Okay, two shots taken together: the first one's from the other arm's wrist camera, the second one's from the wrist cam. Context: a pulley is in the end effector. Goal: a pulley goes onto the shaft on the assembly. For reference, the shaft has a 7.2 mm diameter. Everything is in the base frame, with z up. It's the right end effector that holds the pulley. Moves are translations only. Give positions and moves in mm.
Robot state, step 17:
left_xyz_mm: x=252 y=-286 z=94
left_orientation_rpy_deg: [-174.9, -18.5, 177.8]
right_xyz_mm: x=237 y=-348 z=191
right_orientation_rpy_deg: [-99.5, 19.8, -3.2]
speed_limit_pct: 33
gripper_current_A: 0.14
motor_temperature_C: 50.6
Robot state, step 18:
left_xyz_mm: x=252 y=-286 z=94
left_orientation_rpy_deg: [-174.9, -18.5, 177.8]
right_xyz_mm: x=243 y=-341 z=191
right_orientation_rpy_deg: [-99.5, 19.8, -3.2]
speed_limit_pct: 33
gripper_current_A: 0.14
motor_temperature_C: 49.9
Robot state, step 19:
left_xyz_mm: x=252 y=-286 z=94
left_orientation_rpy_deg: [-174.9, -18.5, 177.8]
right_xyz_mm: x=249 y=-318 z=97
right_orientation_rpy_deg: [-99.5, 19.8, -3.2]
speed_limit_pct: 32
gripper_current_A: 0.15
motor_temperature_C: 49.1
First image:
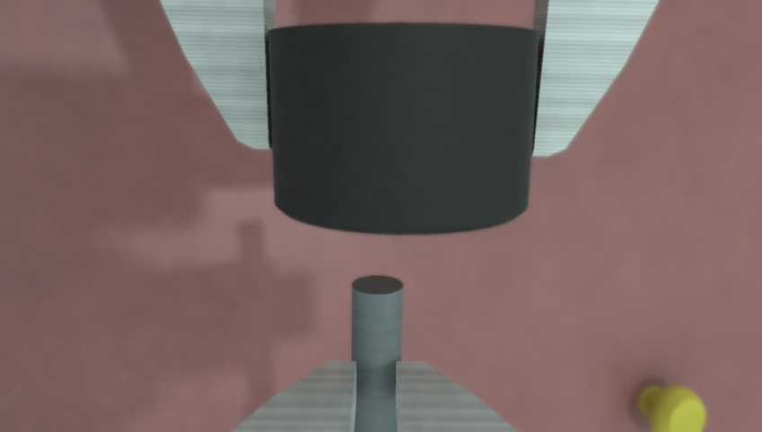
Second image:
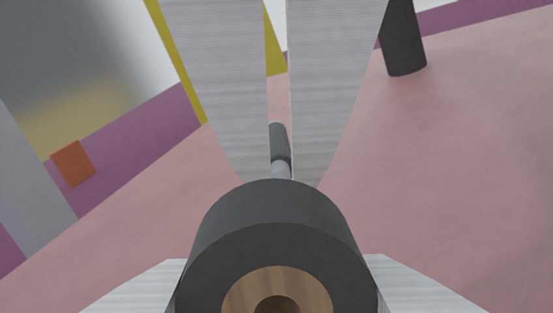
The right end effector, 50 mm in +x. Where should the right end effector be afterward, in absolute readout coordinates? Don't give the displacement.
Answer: x=299 y=-318 z=97
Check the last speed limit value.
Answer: 32%
